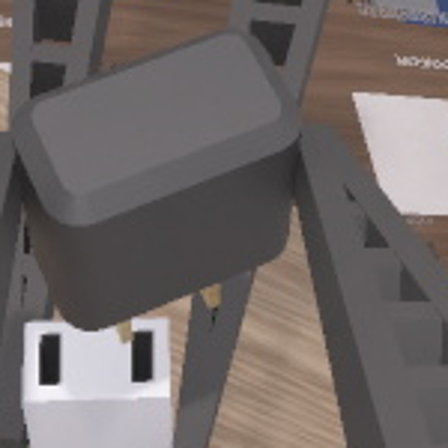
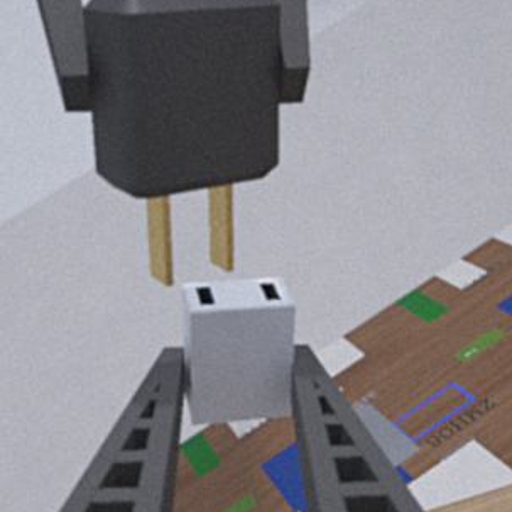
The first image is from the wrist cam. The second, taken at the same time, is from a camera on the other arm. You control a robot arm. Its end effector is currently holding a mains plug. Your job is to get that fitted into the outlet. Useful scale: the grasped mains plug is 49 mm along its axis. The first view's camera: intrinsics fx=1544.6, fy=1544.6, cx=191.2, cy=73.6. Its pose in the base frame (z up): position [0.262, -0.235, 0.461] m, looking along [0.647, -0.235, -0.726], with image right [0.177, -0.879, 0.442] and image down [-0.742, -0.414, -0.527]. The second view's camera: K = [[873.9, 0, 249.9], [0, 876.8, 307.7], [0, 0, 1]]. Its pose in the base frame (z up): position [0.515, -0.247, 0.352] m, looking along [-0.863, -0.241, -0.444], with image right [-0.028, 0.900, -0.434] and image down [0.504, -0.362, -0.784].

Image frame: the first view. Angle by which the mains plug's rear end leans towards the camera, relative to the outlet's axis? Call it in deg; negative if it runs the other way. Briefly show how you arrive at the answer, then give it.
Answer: Tip at (161, 306)
30 mm back along its center line: (158, 198)
If it were straight, that would be at (156, 180)
The difference has a component of 16.8 px towards the camera
At about 6.89 px/mm, that's 16.8 / 6.89 = 2.4 mm
Its rear end leans asin(2.4 / 30) = 5° that way, so its tip points away from the camera
Answer: 5

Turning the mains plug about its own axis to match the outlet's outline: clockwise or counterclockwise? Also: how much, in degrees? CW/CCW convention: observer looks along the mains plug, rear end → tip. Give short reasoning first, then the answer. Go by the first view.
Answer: Across its tip, its midline runs from (113, 326) to (209, 287)
Matched to the outlet, that would run from (109, 307) to (213, 304)
So it's rolled about 22° counterclockwise
Answer: Clockwise, 22 deg

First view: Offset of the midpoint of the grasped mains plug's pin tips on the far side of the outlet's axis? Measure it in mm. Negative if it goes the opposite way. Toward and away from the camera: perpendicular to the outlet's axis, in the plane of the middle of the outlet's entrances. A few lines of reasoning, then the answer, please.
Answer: The first view: tip at (161, 306), outlet at (96, 357)
The second view: tip at (192, 274), outlet at (237, 293)
Let g be the gap along the axis, d the offset away from the first view's camera, and s the offset to the right in the first view
s ≈ 9.4 mm
In the first view it looks 5.7 mm out along the axis: 0.47 g + 0.88 d - 0.04 s = 5.7
In the second view it looks 3.3 mm out along the axis: 0.89 g - 0.44 d - 0.1 s = 3.3
Solving: g = 6.5 mm, d = 3.4 mm
Answer: 3.4

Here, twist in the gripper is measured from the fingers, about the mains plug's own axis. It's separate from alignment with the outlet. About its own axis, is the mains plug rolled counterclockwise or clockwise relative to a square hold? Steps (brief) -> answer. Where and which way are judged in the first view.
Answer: Across its tip, its midline runs from (113, 326) to (209, 287)
Square in the fingers, that would run from (109, 307) to (213, 304)
So it's rolled about 22° counterclockwise
Answer: Counterclockwise
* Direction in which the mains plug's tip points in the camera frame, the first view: [-0.01, 0.56, 0.83]
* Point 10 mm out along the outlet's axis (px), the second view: (238, 245)
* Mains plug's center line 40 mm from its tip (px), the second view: (184, 49)
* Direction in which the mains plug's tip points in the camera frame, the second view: [0.01, 0.92, 0.39]
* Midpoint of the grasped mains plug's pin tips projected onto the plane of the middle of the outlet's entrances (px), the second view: (193, 306)
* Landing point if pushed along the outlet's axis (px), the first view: (162, 329)

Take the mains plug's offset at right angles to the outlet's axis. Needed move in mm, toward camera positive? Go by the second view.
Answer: -5.2 mm

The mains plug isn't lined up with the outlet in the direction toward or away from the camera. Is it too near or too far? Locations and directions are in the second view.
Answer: Too near

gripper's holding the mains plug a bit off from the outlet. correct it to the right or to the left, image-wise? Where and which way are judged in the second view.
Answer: to the right

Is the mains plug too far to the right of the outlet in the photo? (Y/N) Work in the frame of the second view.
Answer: N
